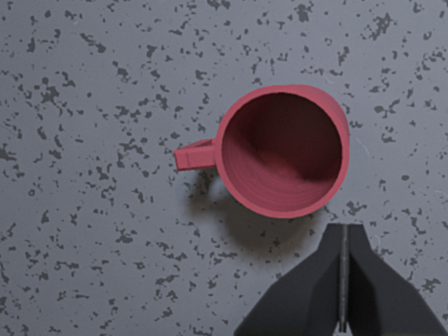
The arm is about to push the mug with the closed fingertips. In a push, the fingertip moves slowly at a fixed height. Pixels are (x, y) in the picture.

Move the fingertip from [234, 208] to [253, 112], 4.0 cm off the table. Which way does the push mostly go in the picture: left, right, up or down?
up

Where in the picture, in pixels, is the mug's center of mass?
[283, 142]

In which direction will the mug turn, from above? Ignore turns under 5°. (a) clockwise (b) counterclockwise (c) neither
a
